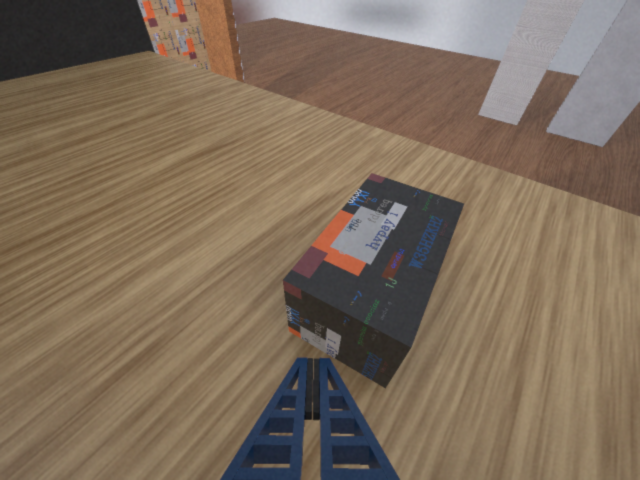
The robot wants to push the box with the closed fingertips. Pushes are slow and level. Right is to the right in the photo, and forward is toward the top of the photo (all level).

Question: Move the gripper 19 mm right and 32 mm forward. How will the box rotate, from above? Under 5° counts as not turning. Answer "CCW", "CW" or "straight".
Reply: straight

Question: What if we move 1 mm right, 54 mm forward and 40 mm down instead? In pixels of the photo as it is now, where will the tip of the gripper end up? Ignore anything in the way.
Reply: [316, 300]

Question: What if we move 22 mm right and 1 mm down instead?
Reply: [362, 363]

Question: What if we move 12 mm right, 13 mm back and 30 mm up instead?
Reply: [349, 368]

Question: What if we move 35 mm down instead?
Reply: [312, 386]

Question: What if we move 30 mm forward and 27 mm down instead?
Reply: [313, 326]

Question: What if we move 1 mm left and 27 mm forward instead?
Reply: [312, 307]

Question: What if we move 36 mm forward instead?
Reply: [314, 291]

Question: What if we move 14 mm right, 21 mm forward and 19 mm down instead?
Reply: [339, 336]
